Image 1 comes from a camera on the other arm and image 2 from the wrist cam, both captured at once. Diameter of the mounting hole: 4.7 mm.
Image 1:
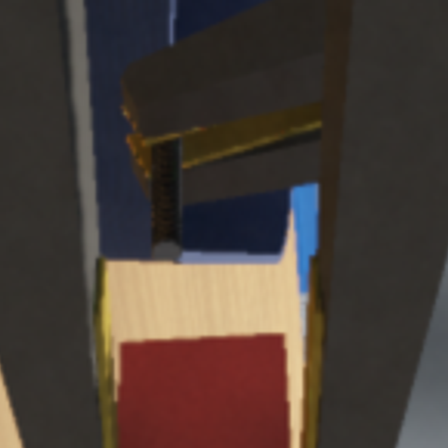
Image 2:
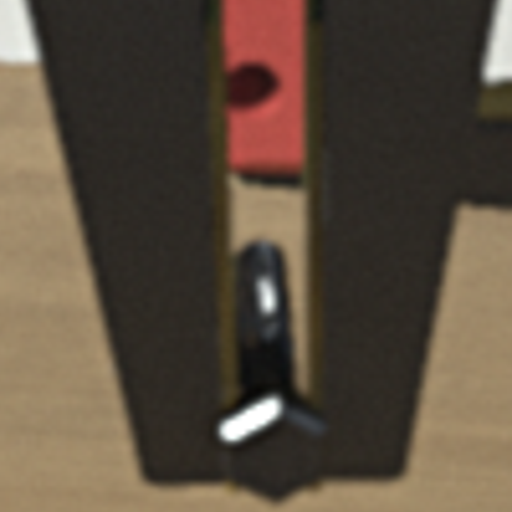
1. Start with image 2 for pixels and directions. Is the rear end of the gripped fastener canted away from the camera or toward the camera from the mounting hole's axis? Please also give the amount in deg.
0.0°
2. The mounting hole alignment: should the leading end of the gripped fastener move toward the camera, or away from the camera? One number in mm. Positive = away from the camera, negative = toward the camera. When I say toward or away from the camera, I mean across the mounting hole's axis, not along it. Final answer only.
-3.6
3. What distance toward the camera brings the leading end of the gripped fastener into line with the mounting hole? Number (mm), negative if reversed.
3.6
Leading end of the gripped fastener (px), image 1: (166, 253)
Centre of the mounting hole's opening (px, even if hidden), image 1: (199, 412)
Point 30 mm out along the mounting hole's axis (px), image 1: (196, 224)
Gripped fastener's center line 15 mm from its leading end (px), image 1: (166, 167)
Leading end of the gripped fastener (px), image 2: (259, 262)
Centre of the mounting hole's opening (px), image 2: (252, 89)
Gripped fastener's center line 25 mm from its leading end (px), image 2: (273, 426)
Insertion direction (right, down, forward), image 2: [-0.05, -0.49, 0.87]
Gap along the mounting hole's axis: 25.4 mm
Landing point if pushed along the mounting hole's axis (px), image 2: (253, 133)
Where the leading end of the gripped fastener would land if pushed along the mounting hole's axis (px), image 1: (167, 414)
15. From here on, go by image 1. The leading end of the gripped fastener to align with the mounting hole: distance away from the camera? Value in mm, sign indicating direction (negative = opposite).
-0.3
